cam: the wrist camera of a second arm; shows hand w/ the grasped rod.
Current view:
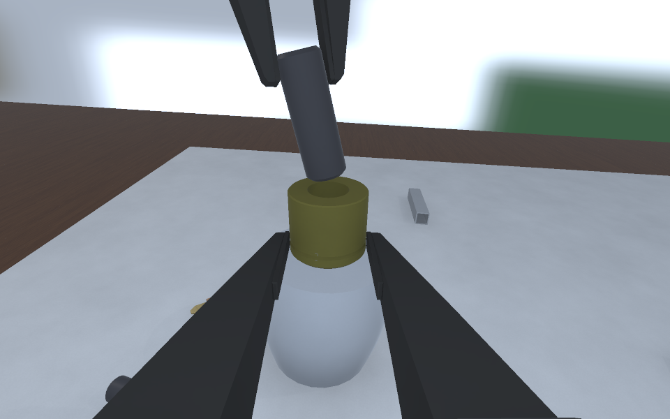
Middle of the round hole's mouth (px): (328, 189)
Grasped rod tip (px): (326, 174)
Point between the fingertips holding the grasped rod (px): (303, 83)
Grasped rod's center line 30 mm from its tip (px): (304, 83)
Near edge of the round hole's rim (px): (328, 197)
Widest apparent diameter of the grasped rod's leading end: 33 px
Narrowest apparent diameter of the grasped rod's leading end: 11 px
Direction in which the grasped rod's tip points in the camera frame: [0.21, 0.88, 0.43]
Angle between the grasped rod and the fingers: 23°
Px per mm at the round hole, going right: 2.9
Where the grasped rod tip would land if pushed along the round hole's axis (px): (326, 186)
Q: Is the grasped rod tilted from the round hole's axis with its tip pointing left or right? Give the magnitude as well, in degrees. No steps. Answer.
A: Right, 13°
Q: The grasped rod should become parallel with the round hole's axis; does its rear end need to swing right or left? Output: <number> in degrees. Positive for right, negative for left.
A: +13
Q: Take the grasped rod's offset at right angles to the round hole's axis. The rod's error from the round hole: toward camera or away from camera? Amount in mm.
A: Away from camera, 2.2 mm.
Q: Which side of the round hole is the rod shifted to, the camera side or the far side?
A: The far side, 2.2 mm.
